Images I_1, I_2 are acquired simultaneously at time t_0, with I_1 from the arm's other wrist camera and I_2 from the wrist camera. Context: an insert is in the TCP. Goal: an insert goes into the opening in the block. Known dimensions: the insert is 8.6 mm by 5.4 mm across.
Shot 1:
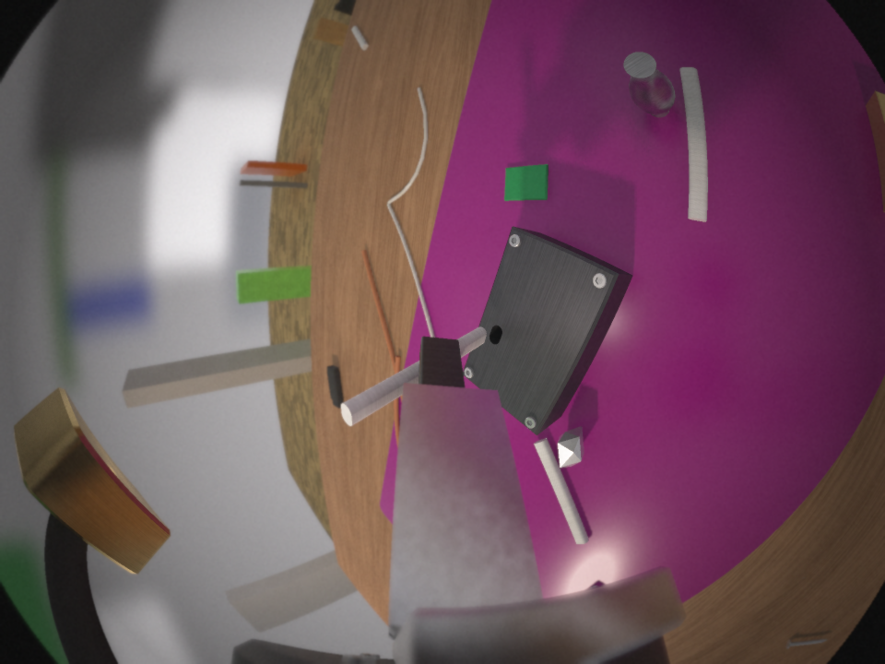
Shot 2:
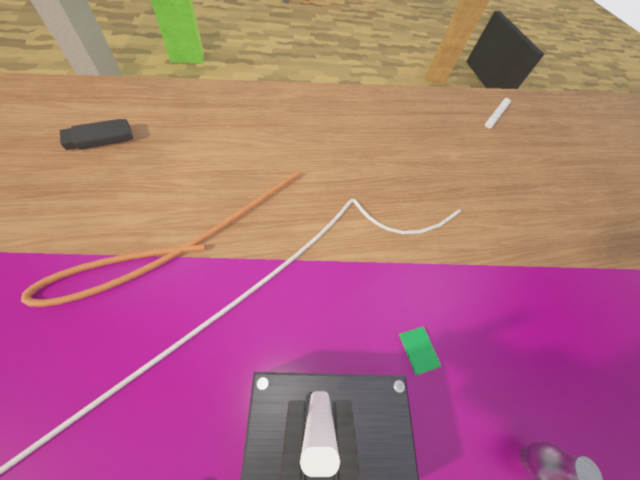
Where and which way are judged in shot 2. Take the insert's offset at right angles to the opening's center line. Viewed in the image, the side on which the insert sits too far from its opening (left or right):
Right
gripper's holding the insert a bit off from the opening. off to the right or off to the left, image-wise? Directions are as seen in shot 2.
to the right
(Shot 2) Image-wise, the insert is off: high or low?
High
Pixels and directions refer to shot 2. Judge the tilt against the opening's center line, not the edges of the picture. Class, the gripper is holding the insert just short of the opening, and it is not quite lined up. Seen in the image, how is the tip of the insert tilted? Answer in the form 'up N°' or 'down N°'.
up 9°
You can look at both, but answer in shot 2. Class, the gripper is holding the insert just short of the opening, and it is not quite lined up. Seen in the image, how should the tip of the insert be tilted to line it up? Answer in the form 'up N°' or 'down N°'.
down 9°
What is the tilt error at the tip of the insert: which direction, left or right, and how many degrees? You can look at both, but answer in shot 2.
Right, 8°
